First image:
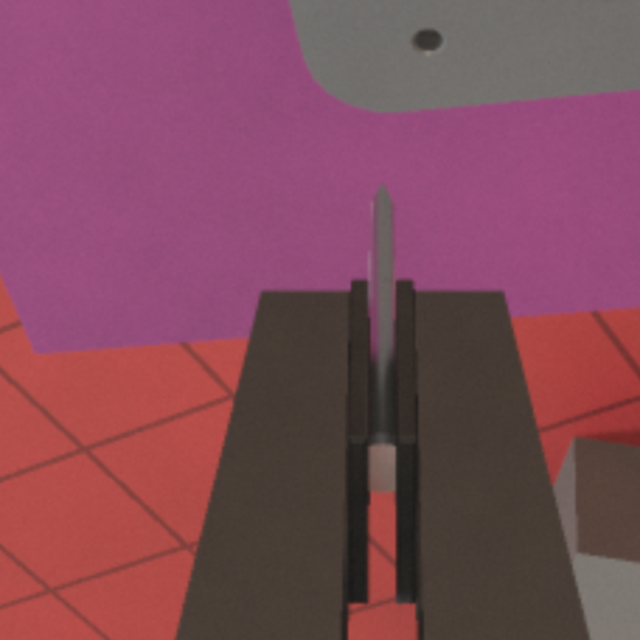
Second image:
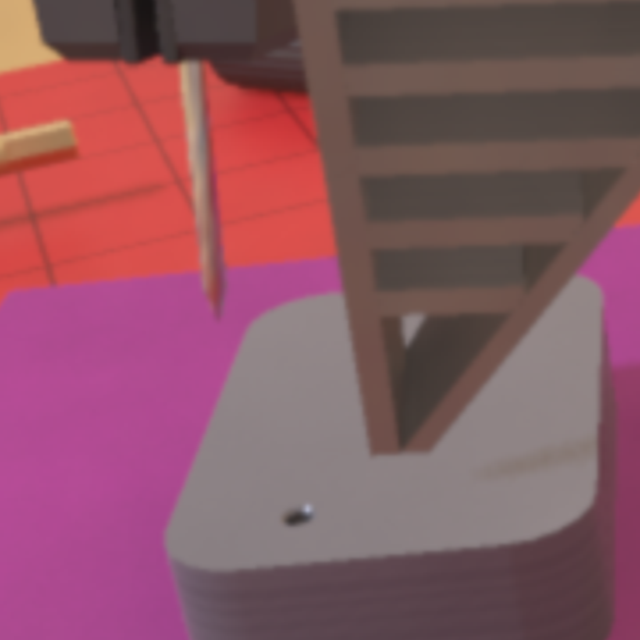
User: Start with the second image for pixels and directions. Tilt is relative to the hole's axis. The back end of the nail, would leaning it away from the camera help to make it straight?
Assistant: No
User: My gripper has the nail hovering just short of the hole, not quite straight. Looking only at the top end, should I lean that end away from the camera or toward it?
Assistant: Toward the camera.
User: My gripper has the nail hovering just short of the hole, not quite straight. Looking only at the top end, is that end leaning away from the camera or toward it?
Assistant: Away from the camera.
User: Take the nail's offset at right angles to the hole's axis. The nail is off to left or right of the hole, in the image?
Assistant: Left
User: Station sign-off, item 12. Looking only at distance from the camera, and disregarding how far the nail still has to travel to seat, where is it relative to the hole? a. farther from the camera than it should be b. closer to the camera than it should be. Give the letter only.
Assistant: a
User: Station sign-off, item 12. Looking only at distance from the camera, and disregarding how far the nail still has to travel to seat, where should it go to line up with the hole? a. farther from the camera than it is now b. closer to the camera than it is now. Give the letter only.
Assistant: b
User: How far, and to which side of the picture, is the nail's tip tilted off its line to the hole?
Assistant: 7° to the left
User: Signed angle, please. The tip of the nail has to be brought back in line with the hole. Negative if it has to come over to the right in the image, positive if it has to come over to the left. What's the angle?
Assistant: -7°
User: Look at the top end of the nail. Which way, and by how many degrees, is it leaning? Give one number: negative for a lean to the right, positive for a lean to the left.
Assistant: -7°
